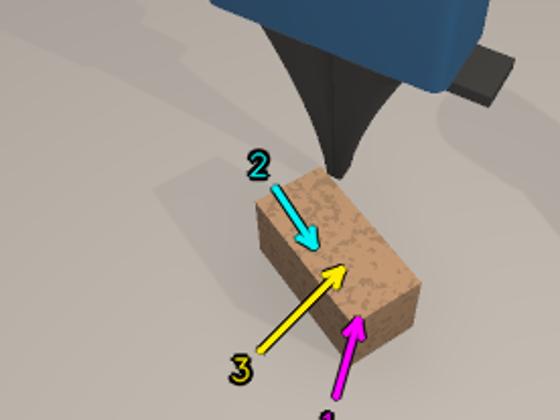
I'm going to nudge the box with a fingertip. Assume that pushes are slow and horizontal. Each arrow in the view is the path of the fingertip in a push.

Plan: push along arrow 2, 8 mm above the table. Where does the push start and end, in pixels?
From (275, 188) to (314, 246)

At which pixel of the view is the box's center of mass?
(335, 264)

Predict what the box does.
It slides along with almost no turn.
